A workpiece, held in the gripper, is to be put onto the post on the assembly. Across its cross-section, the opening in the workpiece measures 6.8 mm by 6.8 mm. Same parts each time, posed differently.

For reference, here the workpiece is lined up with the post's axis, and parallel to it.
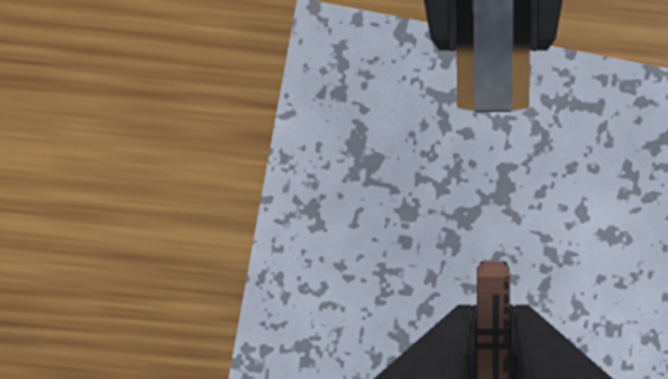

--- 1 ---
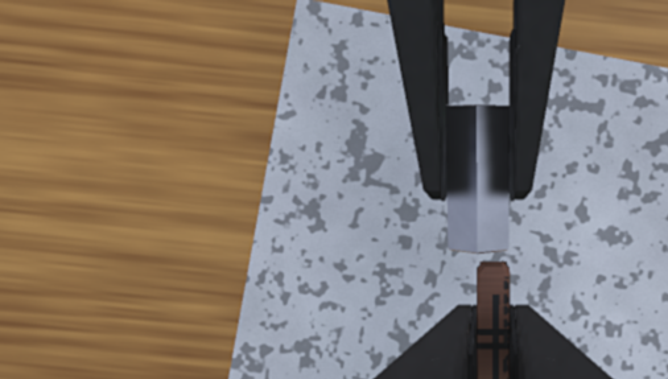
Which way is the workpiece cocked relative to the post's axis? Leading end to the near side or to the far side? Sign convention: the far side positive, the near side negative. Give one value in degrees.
-3
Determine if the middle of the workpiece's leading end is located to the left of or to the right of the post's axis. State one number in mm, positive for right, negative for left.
-3
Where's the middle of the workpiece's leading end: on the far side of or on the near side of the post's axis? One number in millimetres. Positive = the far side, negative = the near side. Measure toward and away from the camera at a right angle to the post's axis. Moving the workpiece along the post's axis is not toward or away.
-1
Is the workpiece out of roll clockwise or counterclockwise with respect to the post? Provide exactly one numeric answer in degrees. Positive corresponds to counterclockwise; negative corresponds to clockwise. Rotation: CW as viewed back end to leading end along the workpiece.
-31
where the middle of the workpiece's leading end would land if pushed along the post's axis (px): (479, 265)

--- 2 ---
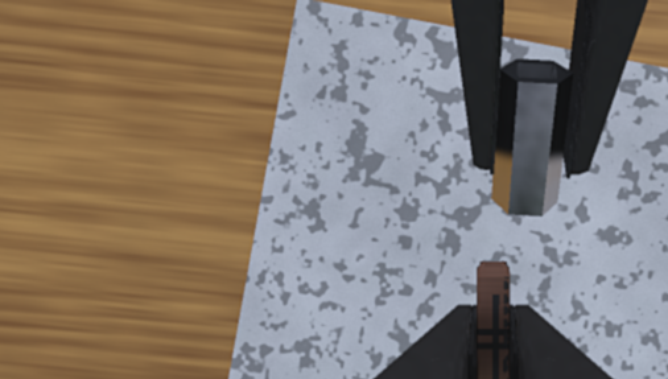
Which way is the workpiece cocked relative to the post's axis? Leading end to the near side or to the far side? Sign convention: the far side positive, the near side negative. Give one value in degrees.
18
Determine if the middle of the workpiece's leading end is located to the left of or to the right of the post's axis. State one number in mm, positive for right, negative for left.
6
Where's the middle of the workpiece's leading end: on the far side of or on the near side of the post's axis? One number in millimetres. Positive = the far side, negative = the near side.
6
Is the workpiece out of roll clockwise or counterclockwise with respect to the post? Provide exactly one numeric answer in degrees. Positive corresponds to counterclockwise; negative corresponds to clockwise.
0
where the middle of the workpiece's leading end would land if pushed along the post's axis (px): (523, 256)

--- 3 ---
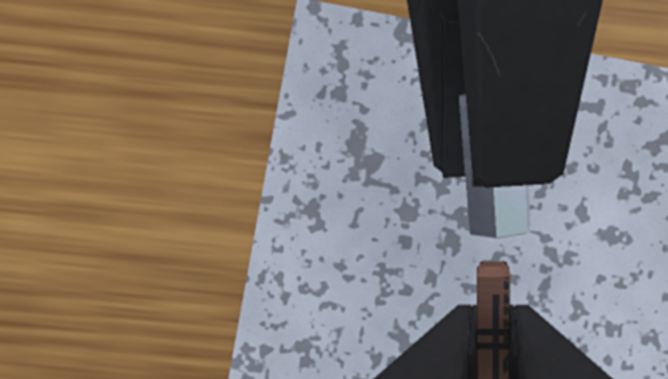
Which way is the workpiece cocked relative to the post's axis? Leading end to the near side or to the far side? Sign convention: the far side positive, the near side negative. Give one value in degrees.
0
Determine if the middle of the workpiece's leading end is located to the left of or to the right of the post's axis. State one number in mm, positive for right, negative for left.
1
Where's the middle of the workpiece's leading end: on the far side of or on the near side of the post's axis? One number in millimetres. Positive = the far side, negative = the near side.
4
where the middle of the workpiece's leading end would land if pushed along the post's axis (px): (500, 258)

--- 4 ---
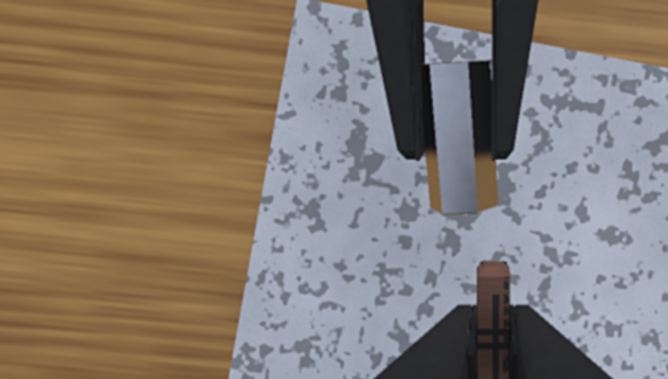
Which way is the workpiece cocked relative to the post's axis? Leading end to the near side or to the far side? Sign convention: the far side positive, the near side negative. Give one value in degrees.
0
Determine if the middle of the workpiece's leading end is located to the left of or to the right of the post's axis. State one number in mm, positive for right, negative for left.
-5
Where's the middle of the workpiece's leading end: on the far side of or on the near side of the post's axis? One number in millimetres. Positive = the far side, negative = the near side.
0
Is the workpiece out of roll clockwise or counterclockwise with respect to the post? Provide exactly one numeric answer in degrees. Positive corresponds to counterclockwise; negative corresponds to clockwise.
-5
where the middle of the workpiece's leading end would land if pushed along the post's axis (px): (465, 264)
